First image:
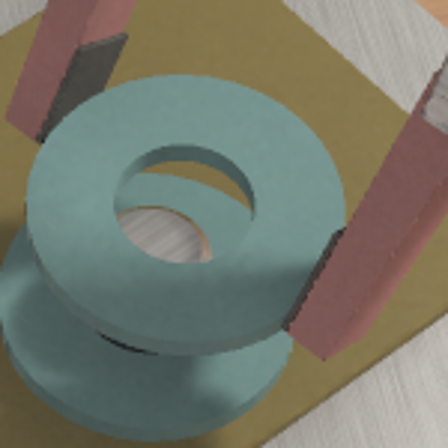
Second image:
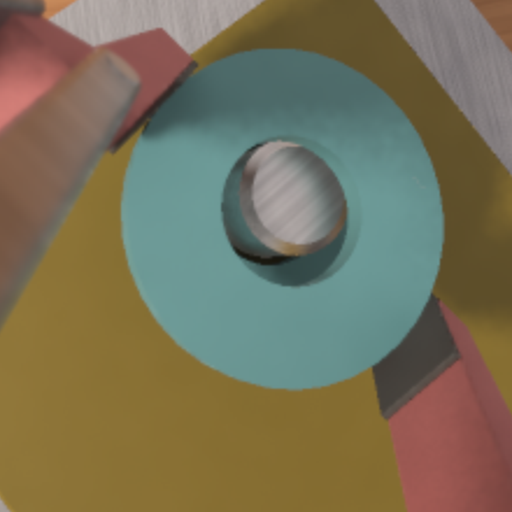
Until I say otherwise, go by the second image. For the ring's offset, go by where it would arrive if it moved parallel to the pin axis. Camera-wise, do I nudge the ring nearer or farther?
farther

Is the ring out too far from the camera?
No

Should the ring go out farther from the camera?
Yes

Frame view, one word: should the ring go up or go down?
up
